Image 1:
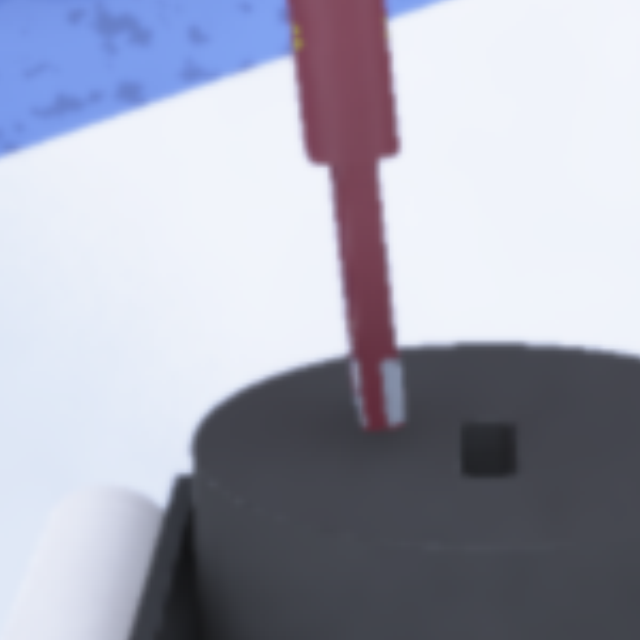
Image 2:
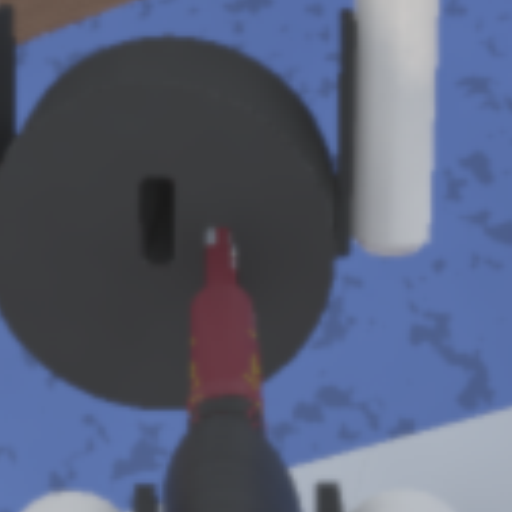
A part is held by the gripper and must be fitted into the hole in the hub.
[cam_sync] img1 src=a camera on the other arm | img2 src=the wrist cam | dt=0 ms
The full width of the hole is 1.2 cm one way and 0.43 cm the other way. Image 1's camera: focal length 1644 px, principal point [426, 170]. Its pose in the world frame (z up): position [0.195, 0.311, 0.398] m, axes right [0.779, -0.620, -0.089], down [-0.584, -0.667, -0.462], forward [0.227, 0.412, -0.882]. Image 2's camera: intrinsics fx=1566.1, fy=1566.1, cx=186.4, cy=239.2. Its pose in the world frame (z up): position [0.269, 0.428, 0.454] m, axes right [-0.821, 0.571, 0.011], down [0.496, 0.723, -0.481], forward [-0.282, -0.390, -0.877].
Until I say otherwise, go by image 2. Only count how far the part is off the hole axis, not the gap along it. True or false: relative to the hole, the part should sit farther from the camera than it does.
False

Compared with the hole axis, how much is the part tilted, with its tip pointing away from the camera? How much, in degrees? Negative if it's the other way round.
1

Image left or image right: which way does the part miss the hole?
Image right

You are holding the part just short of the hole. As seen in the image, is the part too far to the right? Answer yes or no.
Yes

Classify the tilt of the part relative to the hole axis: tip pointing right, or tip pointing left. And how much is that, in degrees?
left, 4 degrees

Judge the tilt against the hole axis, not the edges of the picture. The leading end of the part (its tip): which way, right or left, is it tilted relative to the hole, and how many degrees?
Left, 4°

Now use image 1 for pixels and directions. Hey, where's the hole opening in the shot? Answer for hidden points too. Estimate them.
[487, 446]

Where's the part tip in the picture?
[378, 407]

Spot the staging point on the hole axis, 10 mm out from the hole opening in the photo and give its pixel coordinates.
[486, 319]

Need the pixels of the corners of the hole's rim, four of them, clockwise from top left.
[458, 420], [512, 419], [519, 475], [460, 476]

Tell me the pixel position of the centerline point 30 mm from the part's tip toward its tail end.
[338, 30]

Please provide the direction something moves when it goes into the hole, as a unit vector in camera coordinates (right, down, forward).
[0.02, 0.98, 0.19]

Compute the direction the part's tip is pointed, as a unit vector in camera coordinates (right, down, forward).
[0.09, 0.98, 0.19]

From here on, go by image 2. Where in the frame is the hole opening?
[157, 221]

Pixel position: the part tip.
[222, 265]

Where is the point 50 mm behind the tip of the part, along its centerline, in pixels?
[231, 464]

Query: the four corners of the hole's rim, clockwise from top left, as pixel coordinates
[140, 177], [173, 178], [174, 264], [142, 263]

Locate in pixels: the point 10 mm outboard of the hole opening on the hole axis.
[149, 251]

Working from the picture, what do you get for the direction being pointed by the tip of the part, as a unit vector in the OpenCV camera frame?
[0.00, -0.38, 0.93]

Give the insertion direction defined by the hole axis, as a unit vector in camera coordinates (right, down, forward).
[0.08, -0.39, 0.92]

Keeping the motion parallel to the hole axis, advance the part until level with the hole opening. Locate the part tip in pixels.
[223, 261]

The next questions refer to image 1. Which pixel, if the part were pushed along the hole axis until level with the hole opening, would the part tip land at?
[378, 423]
